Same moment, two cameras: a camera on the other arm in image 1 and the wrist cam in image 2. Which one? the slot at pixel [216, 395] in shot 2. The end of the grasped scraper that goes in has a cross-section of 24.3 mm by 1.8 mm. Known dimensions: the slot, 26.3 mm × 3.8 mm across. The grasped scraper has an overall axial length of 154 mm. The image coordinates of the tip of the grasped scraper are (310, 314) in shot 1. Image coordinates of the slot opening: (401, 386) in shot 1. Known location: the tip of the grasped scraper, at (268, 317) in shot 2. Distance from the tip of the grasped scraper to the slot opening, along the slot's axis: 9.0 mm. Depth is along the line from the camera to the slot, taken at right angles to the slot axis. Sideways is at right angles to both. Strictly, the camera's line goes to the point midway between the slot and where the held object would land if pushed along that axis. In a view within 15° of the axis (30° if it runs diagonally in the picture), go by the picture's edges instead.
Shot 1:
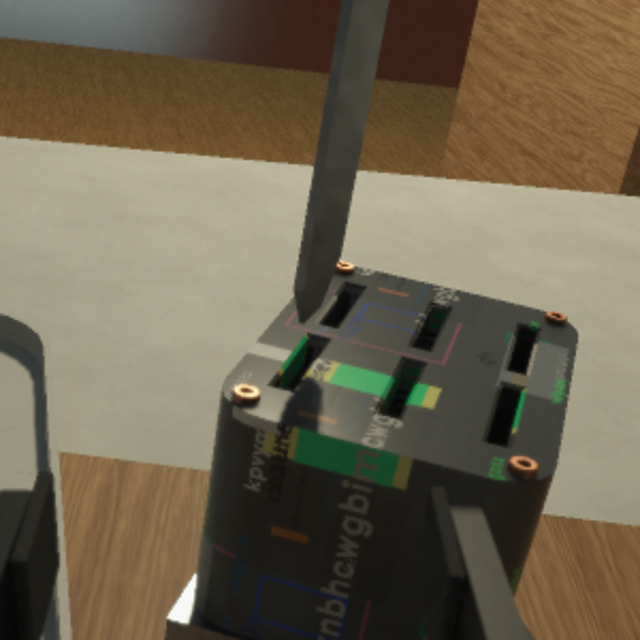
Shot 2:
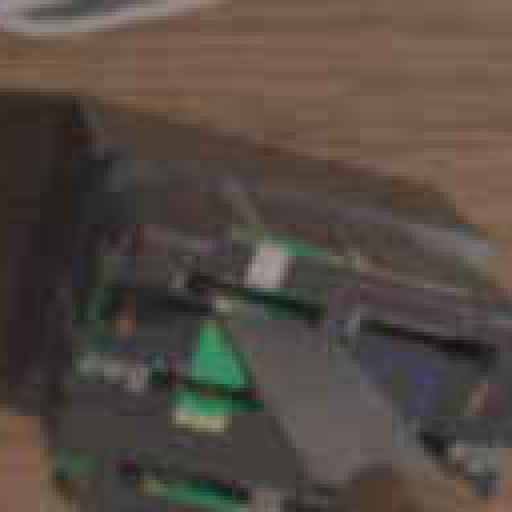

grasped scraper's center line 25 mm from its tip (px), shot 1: (335, 176)
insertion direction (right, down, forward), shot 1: [-0.14, 0.83, 0.54]
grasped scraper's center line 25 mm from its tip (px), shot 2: (305, 373)
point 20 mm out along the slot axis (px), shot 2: (238, 440)
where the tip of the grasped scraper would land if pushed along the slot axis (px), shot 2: (257, 300)
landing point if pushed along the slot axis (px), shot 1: (302, 359)

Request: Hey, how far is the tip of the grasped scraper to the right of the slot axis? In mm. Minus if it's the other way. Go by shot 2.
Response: 14

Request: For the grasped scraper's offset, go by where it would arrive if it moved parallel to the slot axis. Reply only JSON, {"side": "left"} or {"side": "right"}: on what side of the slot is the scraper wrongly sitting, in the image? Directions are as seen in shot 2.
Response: {"side": "right"}

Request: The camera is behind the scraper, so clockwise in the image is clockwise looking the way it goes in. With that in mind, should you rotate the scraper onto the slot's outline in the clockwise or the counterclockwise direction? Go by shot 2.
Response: Rotate it in the counterclockwise direction.

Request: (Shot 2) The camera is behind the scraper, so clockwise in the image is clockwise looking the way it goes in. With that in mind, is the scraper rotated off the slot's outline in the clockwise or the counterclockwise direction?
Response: It's rotated off in the clockwise direction.

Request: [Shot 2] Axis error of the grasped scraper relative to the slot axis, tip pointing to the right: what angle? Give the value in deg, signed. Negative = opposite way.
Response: -0.9

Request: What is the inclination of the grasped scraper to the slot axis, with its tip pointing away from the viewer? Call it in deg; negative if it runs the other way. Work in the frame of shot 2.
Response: -0.9

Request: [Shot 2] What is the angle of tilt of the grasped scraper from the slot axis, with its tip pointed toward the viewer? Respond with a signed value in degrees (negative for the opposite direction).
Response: 0.9

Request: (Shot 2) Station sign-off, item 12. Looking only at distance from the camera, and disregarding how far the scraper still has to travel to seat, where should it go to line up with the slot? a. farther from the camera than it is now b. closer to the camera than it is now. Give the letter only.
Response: a

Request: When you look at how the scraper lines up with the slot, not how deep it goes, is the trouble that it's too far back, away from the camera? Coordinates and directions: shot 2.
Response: No

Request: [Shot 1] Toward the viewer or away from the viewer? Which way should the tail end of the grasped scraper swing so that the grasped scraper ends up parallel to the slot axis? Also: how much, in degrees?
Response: 1.3 deg toward

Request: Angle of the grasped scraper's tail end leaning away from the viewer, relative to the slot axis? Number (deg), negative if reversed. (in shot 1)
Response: 1.3

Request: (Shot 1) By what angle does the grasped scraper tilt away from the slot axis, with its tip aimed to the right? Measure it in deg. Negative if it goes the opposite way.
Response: -0.2
